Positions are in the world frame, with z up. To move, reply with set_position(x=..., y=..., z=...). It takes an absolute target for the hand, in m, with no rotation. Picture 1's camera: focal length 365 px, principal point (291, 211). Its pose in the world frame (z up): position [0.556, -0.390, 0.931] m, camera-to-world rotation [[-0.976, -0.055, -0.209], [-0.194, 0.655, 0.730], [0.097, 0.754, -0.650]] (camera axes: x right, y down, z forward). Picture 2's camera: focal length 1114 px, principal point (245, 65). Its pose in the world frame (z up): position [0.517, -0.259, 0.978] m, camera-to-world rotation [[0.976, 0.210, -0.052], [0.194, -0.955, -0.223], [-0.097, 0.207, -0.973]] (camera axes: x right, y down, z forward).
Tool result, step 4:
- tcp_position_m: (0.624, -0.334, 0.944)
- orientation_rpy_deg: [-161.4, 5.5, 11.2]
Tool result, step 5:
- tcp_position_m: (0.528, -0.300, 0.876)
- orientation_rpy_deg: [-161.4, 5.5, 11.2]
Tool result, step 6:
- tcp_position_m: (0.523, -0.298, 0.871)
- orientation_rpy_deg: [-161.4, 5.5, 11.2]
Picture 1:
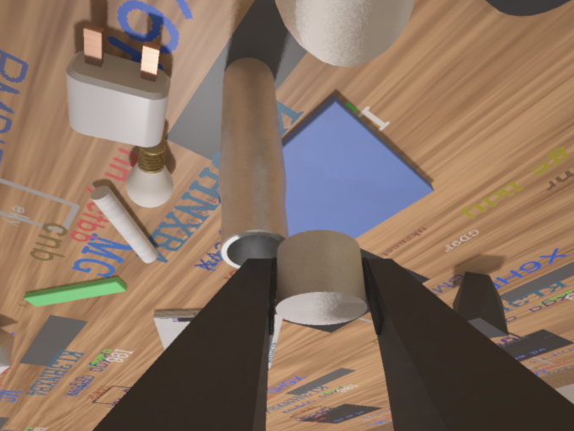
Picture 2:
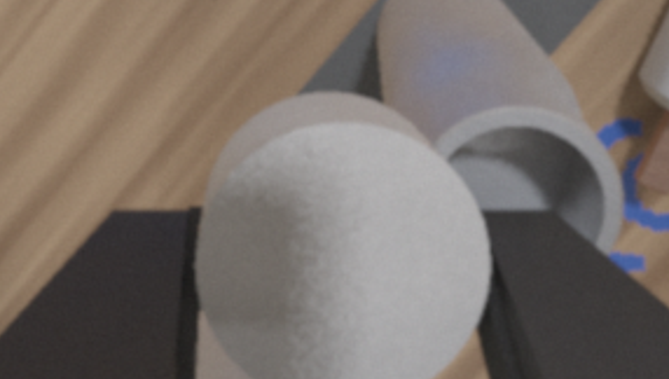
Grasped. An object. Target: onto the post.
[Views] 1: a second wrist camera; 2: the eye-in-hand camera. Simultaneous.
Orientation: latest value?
[-161.4, 5.5, 11.2]
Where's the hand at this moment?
(0.523, -0.298, 0.871)
